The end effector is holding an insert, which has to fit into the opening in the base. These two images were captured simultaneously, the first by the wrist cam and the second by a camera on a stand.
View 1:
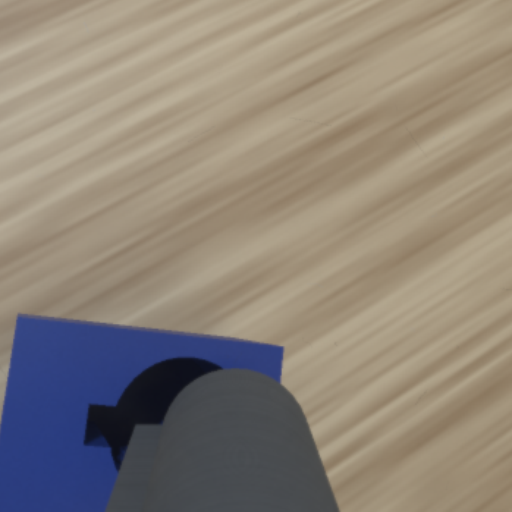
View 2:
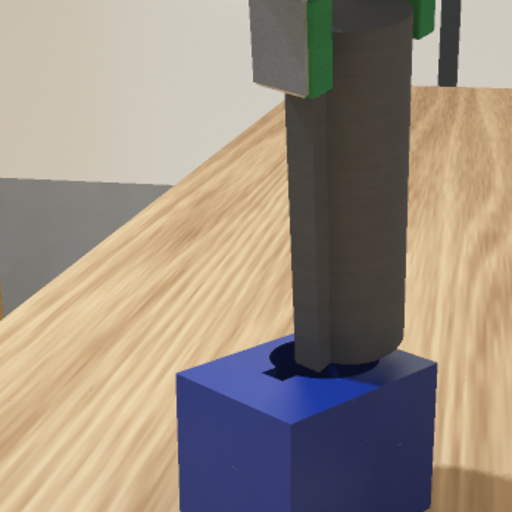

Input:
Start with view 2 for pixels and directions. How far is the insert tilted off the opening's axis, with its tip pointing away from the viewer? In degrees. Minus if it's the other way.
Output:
15

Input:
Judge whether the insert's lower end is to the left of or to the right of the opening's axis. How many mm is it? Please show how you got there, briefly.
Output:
Tip at (349, 331), opening at (324, 357)
Gap along the axis ≈ 6.5 mm
Pushed straight in, it lands at (349, 349)
Its miss has a component of 24.9 px to the right
Scale that way ≈ 2.9 px/mm
Offset = 24.9 / 2.9 = 8.6 mm
So: Right, 8.6 mm

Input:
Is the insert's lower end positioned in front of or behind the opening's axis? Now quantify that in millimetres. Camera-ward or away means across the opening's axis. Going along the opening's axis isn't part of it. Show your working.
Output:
View 2: tip at (349, 331), opening at (324, 357)
View 1: tip at (235, 444), opening at (184, 433)
Let g be the gap along the axis, d the offset away from view 2's camera, and s the offset to the right in view 2
s ≈ 8.6 mm
In view 2 it looks 9.1 mm out along the axis: 0.93 g + 0.37 d = 9.1
In view 1 it looks -5.7 mm across the axis (down is positive): -0.97 d + 0.26 s = -5.7
Solving: g = 6.5 mm, d = 8.2 mm
So: Behind, 8.2 mm

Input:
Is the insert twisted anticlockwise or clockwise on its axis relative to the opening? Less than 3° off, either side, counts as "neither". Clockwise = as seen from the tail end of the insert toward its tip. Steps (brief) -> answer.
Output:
Across its tip, its midline runs from (307, 314) to (394, 349)
Matched to the opening, that would run from (311, 311) to (390, 353)
So it's rolled about 8° anticlockwise
So: Anticlockwise

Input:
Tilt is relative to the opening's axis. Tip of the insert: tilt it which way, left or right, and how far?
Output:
2° to the left

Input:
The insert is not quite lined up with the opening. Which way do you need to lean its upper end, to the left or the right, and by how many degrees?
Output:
To the right, 2°

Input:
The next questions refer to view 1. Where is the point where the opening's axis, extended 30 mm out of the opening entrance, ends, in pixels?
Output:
(210, 454)

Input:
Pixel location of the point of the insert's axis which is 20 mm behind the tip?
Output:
(236, 471)

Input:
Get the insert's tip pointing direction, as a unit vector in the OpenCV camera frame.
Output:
[0.01, 0.03, 1.00]

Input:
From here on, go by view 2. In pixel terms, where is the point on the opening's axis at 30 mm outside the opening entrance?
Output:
(325, 273)

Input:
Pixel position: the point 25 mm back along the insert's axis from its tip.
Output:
(349, 270)

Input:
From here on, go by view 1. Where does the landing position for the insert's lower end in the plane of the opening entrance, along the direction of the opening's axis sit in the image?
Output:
(229, 439)

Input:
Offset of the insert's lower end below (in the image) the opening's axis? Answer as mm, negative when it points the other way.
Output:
2.1
